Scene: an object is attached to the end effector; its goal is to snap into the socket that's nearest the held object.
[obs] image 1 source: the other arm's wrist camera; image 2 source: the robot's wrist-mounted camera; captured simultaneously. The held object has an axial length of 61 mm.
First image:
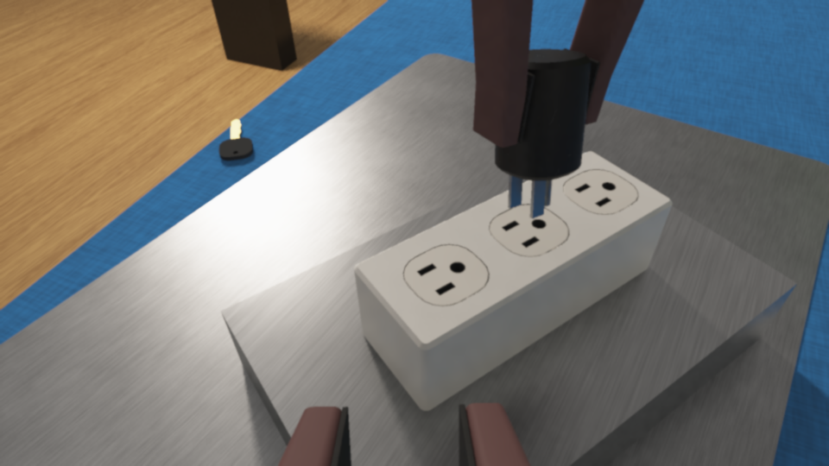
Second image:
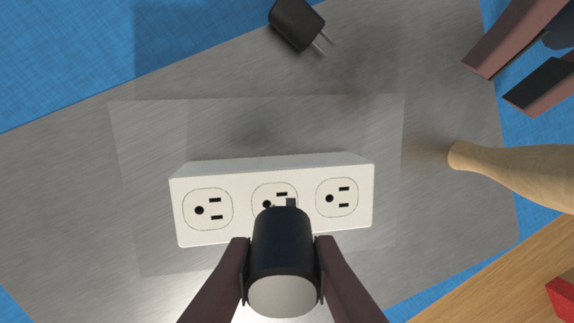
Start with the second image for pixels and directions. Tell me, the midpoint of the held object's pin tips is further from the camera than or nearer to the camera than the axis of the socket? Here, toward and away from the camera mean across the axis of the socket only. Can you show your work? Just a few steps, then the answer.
The second image: tip at (282, 206), socket at (275, 203)
The first image: tip at (534, 208), socket at (529, 229)
Let g be the gap along the axis, d the offset away from the second image's camera, and s the offset to the right in the second image
s ≈ 4.1 mm
In the second image it looks 3.4 mm out along the axis: 0.38 g + 0.92 d - 0.03 s = 3.4
In the first image it looks 8.8 mm out along the axis: 0.75 g + 0.3 d - 0.59 s = 8.8
Solving: g = 16.1 mm, d = -2.8 mm
So: Nearer
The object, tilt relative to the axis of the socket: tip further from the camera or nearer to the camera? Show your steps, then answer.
Tip at (282, 206)
50 mm back along its center line: (282, 274)
If it were straight, that would be at (298, 251)
The difference has a component of 20.2 px further from the camera
At about 1.96 px/mm, that's 20.2 / 1.96 = 10.3 mm
Its back end leans asin(10.3 / 50) = 12° that way, so its tip points nearer to the camera
So: Nearer
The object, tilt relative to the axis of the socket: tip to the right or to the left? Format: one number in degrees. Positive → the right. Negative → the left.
+11
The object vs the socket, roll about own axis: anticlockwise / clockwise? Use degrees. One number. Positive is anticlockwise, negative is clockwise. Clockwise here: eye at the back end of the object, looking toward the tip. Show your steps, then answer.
Across its tip, its midline runs from (269, 206) to (295, 206)
Matched to the socket, that would run from (269, 206) to (295, 206)
So it's rolled about 0°
So: 0
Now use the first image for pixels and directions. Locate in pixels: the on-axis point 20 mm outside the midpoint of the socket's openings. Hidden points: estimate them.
(534, 193)
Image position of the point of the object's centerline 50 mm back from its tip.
(541, 86)
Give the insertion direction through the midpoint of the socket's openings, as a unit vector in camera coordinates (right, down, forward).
[0.02, 0.73, 0.68]
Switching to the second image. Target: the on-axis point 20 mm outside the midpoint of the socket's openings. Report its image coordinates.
(278, 215)
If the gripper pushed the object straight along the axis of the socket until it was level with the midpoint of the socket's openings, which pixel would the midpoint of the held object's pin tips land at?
(279, 197)
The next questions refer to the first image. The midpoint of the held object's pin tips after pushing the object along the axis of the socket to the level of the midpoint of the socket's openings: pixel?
(529, 237)
